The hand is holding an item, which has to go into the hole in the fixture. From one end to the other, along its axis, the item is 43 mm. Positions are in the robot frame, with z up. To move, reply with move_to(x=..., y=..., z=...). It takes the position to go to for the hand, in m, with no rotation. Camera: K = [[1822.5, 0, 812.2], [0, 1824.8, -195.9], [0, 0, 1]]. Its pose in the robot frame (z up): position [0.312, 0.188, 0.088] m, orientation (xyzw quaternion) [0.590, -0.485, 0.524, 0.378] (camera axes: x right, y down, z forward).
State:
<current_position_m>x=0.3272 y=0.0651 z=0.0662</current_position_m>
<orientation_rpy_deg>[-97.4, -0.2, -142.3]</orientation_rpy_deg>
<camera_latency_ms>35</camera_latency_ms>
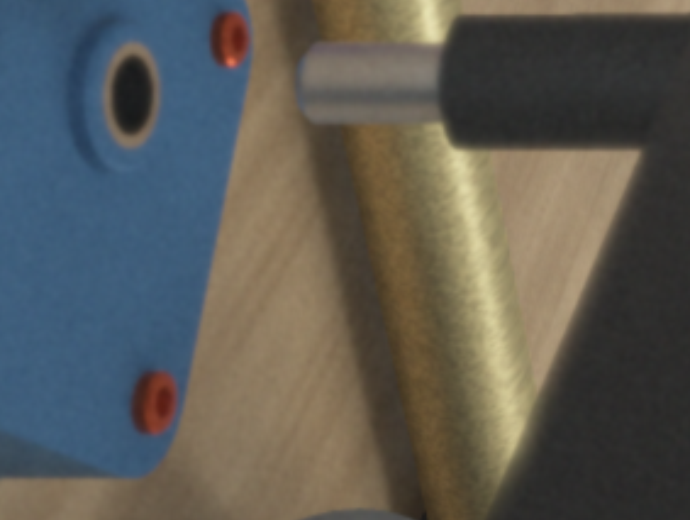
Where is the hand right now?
x=0.3272 y=0.0651 z=0.0662
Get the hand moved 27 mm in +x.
move_to(x=0.3542, y=0.0651, z=0.0662)
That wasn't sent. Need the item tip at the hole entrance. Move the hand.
move_to(x=0.3274, y=0.0607, z=0.0506)
